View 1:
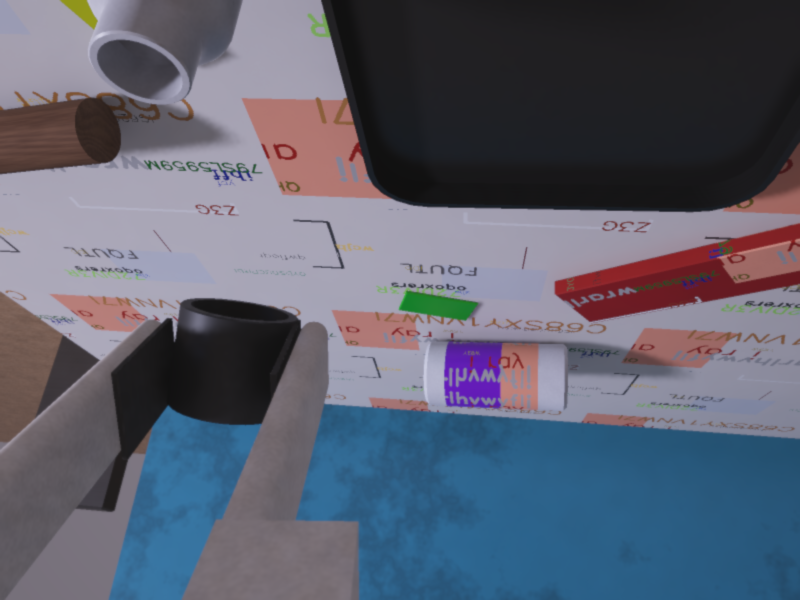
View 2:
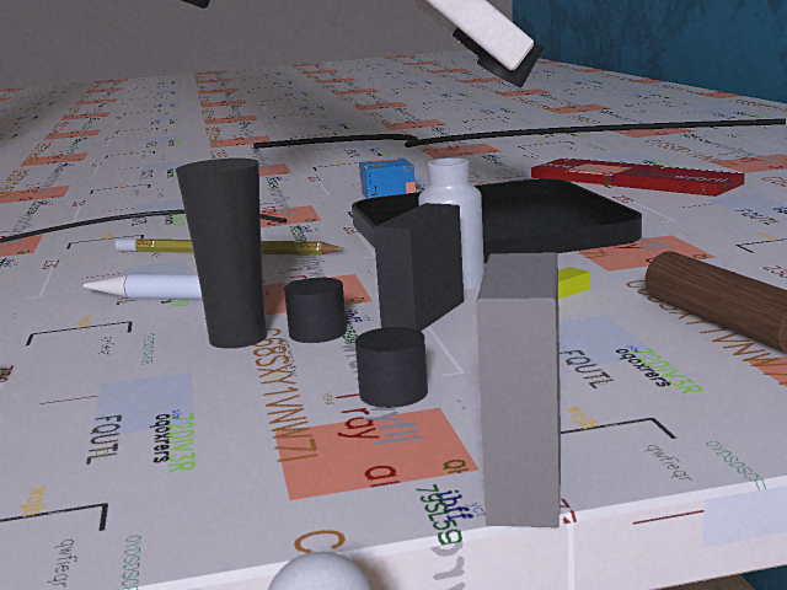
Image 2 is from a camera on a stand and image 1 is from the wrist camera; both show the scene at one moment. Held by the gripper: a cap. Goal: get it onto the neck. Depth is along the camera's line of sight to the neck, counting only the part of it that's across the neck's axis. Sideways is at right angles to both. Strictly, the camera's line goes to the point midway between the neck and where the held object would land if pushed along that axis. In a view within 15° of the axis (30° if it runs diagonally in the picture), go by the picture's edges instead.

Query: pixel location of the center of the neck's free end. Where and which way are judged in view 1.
(140, 71)
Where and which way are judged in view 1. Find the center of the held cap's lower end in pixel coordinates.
(240, 309)
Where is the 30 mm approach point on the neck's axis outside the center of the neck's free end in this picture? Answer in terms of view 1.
(96, 200)
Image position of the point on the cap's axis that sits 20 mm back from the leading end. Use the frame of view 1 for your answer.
(227, 399)
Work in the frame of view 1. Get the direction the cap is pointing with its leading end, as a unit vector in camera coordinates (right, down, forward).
[0.18, -0.98, -0.12]
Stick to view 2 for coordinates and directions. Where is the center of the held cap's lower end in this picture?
(499, 75)
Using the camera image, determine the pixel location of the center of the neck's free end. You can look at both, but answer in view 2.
(448, 161)
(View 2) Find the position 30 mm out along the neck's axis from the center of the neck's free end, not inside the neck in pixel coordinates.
(444, 97)
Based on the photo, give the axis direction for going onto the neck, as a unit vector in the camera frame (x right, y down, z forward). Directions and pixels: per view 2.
[0.07, 0.95, 0.30]
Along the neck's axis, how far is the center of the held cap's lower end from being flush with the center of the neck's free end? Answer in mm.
35.8 mm
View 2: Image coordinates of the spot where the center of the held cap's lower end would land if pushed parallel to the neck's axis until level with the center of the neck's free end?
(501, 149)
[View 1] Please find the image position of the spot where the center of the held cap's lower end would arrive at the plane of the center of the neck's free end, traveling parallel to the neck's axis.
(270, 171)
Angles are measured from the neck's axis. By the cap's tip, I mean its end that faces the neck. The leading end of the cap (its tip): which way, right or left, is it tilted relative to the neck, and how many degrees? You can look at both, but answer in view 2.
Left, 31°
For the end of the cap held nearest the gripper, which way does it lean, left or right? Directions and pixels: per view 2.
right
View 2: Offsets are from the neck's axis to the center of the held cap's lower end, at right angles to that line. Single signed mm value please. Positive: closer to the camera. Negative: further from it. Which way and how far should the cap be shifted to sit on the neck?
25.9
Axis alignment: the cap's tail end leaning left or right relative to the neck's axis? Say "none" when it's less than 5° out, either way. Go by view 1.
right
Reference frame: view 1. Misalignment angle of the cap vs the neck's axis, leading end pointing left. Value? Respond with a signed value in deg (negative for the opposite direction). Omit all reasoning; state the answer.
7
